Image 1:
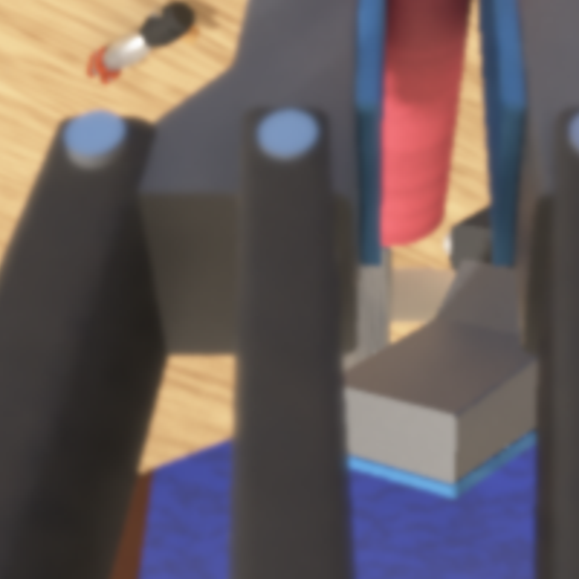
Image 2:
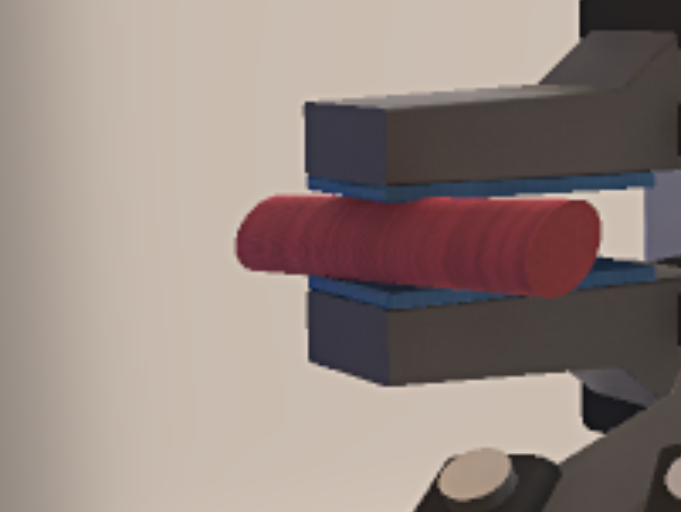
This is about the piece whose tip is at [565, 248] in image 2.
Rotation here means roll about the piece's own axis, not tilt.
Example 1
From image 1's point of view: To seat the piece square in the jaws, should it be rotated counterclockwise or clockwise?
Clockwise

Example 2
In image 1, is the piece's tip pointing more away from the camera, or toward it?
Away

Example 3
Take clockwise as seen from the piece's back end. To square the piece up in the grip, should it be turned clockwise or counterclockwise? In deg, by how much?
Clockwise, 32°

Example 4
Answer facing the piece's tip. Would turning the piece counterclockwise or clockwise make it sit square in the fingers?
Counterclockwise
